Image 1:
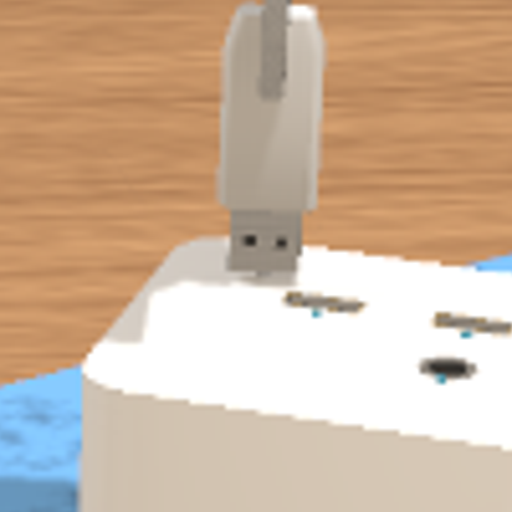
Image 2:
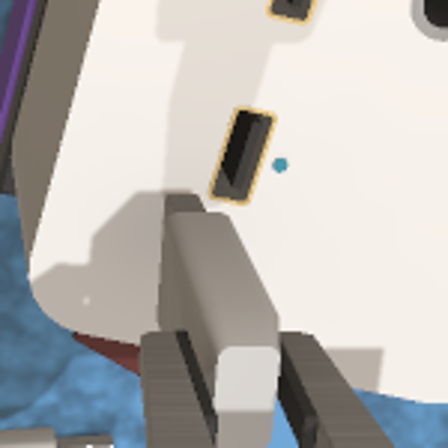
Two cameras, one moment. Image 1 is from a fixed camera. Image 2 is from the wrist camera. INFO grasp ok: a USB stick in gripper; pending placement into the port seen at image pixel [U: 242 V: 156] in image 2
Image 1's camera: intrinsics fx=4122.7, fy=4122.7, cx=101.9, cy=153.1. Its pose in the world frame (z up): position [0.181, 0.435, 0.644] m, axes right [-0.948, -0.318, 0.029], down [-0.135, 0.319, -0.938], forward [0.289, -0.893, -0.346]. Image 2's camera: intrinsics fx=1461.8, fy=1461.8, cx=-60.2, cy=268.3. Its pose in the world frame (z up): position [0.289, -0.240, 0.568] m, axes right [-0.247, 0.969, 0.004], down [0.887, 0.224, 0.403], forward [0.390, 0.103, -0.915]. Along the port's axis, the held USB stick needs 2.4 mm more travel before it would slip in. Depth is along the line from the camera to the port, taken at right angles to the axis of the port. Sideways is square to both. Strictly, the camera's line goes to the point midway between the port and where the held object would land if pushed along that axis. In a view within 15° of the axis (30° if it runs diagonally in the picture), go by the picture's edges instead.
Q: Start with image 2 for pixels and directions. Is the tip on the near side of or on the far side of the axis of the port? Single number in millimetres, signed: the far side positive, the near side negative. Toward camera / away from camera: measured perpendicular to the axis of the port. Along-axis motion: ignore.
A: 5.3
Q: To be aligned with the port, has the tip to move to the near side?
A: yes
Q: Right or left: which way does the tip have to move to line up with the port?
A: right
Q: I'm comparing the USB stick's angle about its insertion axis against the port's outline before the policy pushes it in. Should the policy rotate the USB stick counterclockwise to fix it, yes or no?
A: No.
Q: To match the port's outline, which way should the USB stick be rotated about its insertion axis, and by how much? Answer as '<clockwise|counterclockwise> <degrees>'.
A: clockwise 12
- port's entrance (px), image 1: x=323, y=303
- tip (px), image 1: x=264, y=268
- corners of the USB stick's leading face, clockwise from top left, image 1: x=229, y=261, x=300, y=265, x=299, y=275, x=228, y=271
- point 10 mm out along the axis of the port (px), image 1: x=326, y=247
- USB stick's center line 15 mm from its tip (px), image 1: x=268, y=185
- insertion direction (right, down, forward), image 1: [-0.03, 0.94, 0.35]
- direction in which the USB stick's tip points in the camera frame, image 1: [-0.03, 0.94, 0.35]
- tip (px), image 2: x=178, y=234
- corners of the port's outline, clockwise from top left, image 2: x=238, y=108, x=274, y=116, x=245, y=202, x=210, y=195
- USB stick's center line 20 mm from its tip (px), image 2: x=203, y=296
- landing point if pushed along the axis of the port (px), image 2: x=176, y=227
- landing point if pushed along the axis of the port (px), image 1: x=263, y=281
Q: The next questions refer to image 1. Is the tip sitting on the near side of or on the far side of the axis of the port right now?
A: far side
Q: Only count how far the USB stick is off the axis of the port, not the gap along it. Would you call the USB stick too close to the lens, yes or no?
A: No
